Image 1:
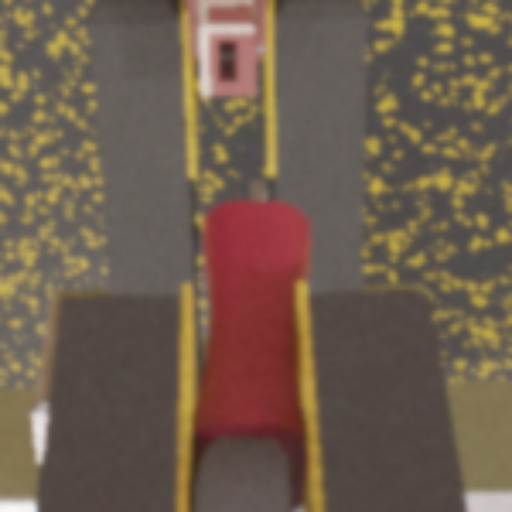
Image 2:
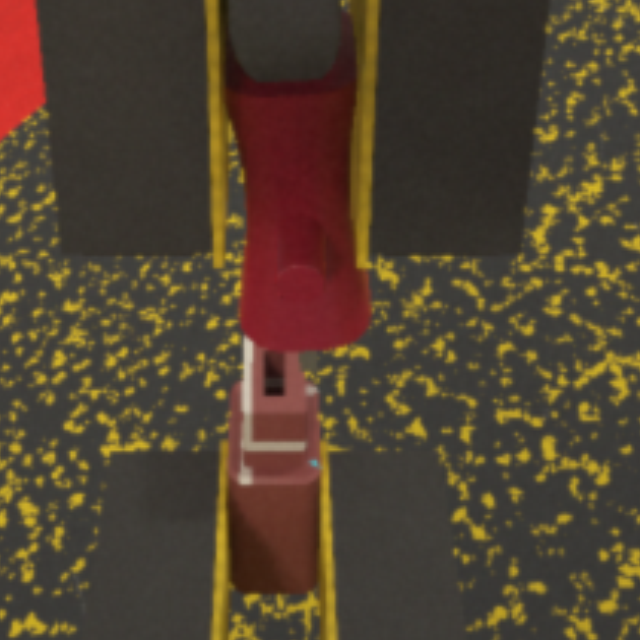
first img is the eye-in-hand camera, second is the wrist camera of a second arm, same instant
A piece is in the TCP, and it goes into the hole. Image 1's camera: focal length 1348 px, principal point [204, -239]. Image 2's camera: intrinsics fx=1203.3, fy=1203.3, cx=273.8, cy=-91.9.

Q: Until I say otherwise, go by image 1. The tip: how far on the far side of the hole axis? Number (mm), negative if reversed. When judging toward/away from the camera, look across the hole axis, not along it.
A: 8

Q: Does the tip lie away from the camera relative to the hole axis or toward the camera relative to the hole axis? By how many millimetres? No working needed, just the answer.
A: away, 8 mm

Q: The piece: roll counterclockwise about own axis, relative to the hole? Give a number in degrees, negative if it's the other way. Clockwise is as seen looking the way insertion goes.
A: 0

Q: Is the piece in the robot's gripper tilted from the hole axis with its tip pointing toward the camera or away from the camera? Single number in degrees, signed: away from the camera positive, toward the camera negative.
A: -1

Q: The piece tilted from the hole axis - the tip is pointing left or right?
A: right

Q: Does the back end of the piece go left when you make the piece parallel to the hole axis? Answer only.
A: no
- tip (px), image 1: [258, 198]
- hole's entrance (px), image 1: [228, 61]
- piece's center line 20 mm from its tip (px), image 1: [252, 362]
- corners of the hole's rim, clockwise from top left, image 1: [217, 40], [237, 40], [238, 81], [219, 82]
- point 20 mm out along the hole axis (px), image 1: [229, 195]
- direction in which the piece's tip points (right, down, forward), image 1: [0.07, -0.45, 0.89]
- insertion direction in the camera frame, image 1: [0.01, -0.44, 0.90]
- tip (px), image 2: [308, 349]
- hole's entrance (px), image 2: [274, 372]
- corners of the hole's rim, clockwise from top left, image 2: [263, 349], [284, 349], [285, 396], [263, 396]
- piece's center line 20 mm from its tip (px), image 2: [296, 162]
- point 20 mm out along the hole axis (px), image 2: [274, 207]
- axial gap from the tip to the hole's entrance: 12 mm
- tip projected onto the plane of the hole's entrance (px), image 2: [306, 446]
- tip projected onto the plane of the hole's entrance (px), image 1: [255, 121]
